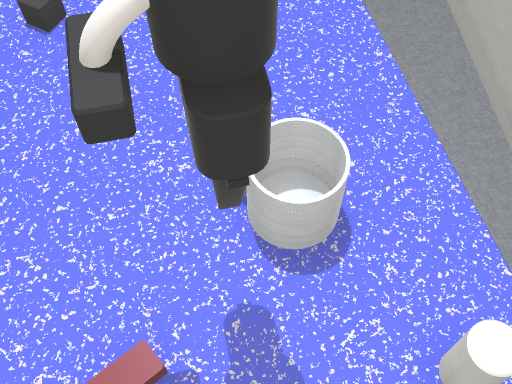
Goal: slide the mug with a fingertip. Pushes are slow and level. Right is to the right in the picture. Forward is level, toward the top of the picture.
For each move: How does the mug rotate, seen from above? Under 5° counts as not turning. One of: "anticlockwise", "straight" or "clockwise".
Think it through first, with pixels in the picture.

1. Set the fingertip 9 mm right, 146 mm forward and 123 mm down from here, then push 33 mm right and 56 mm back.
Center of mass: (289, 186)
Path: (246, 140) to (280, 187)
Looking along the push, its line passes 3 mm left of the center of mass.
That leaves almost no lever to turn it.
Answer: straight
